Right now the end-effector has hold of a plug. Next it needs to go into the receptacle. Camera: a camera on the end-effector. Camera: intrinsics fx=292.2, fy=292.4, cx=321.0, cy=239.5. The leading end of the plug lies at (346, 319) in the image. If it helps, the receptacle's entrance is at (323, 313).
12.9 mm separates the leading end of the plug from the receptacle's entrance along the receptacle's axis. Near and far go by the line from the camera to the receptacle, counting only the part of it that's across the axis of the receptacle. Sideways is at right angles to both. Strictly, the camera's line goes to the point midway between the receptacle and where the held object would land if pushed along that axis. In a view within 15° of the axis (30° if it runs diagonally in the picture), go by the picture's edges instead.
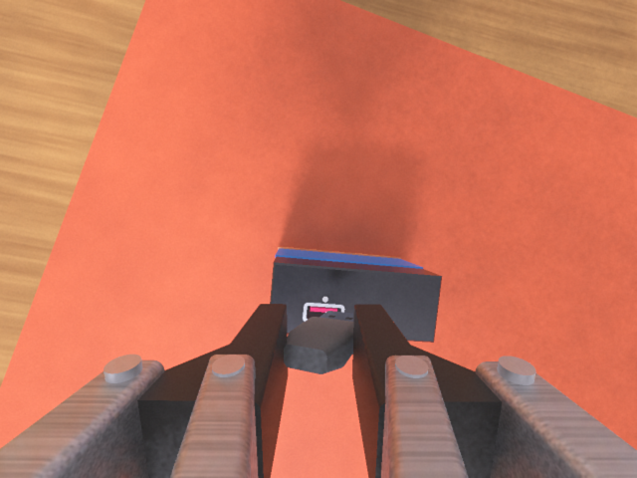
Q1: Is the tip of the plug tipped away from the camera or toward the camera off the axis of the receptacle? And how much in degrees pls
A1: Away, 13°
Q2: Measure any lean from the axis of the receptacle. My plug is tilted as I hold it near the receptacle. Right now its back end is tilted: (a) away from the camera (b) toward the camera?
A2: b
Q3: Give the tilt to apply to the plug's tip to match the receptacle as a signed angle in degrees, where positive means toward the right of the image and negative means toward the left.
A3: -24°
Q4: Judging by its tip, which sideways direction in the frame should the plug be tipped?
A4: Left
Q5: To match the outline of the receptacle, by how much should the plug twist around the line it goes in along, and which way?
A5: Clockwise, 6°.
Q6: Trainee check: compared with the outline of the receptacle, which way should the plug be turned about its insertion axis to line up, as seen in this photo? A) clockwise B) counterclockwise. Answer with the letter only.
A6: A
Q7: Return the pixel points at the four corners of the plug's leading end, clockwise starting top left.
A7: (328, 310), (365, 314), (365, 329), (328, 324)
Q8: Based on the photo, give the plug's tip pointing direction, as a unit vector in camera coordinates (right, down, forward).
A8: [0.38, -0.03, 0.93]
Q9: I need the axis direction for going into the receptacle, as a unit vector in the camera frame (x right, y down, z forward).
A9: [-0.09, -0.07, 0.99]
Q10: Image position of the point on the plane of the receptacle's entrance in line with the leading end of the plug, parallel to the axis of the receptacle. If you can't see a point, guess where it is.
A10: (339, 307)
